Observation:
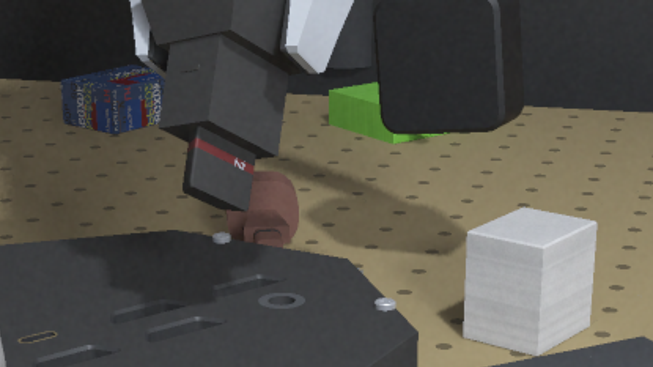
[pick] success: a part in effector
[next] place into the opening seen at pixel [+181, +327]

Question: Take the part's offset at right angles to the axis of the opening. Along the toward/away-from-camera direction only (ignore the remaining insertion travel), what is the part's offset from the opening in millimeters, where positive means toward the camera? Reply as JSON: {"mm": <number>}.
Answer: {"mm": 4}

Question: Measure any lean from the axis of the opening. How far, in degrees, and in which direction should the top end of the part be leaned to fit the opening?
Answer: 10° to the left

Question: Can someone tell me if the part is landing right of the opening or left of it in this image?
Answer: It's landing right of it.

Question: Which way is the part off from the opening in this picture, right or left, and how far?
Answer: Right, 8 mm

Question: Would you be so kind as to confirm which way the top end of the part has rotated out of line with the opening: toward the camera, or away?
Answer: Away

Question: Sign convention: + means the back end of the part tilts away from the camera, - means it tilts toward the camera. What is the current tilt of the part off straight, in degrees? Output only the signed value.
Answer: +32

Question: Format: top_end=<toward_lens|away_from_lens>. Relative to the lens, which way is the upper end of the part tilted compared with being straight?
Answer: top_end=away_from_lens
